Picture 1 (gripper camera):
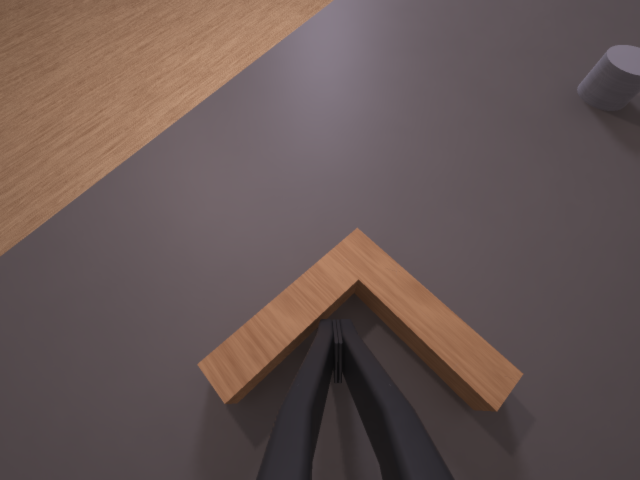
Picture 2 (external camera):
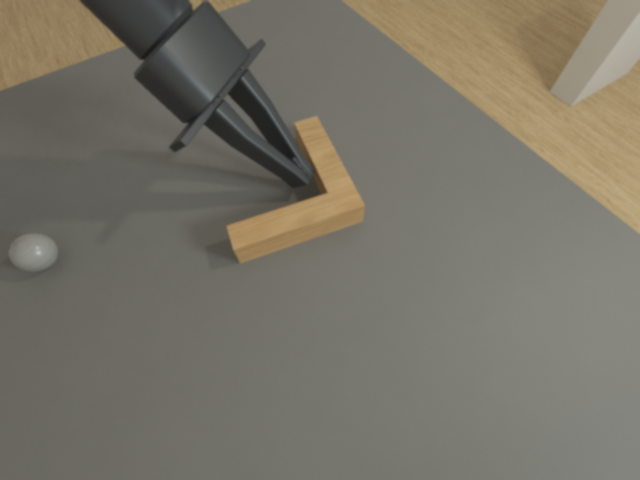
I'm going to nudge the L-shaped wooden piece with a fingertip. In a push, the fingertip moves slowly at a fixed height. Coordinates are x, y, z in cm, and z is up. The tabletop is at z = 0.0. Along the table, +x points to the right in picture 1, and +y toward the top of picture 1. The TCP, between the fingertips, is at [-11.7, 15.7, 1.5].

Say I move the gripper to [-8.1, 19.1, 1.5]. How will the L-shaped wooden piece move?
It slides along with almost no turn.

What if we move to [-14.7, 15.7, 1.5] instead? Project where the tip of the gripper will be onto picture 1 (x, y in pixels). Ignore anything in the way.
[285, 337]

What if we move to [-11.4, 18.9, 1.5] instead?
[339, 285]
